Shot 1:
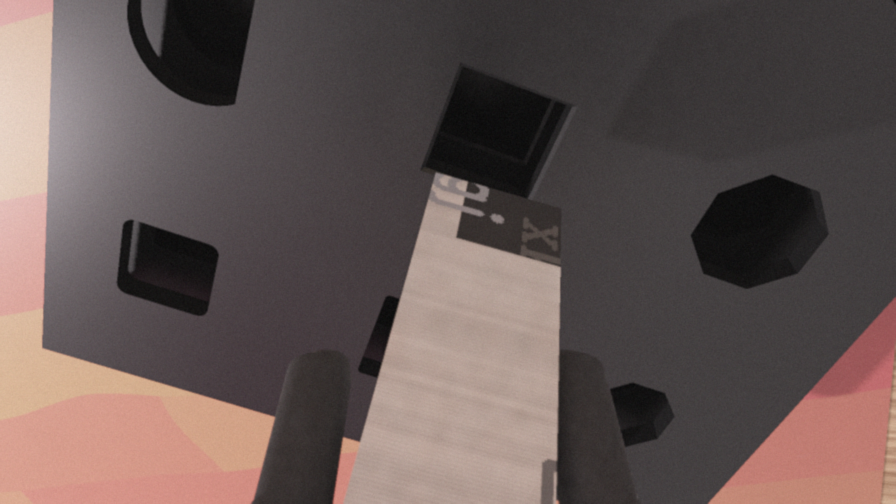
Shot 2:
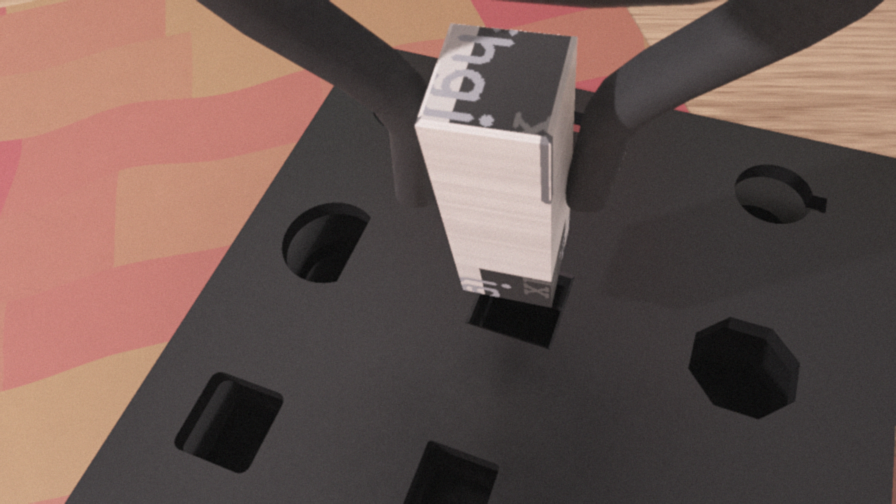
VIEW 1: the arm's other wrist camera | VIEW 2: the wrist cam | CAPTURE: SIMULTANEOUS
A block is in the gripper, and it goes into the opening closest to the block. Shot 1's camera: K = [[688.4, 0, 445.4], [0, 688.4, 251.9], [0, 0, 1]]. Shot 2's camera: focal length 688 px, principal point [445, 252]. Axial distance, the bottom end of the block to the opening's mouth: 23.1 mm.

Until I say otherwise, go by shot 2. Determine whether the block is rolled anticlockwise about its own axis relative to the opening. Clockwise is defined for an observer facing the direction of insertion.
yes
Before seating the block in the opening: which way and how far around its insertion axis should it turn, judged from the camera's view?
clockwise 5°
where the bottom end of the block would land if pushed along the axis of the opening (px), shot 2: [514, 315]
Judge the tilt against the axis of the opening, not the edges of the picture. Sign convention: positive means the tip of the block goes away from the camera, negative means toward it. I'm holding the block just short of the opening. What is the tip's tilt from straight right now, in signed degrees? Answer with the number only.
7
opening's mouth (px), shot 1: [496, 139]
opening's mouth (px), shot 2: [520, 298]
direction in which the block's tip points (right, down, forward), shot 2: [0.14, 0.44, 0.89]
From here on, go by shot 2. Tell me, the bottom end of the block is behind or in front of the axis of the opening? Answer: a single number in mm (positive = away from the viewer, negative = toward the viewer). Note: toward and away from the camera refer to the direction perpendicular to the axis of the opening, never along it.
-4.3
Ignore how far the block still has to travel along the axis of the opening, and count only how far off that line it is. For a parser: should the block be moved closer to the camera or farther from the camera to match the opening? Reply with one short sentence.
It should be moved farther from the camera.
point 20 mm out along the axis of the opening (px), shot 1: [494, 198]
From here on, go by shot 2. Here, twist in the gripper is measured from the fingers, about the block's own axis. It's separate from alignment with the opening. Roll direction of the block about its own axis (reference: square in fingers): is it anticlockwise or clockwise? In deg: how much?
clockwise, 14°
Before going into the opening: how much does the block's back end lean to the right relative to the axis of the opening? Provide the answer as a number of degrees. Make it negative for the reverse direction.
-4
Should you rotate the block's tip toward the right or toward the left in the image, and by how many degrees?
Toward the left, 4°
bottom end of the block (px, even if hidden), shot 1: [481, 236]
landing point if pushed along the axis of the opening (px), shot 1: [485, 163]
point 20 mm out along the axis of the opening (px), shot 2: [523, 250]
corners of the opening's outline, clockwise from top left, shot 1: [462, 67], [572, 108], [526, 204], [424, 168]
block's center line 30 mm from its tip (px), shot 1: [452, 414]
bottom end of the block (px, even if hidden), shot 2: [516, 260]
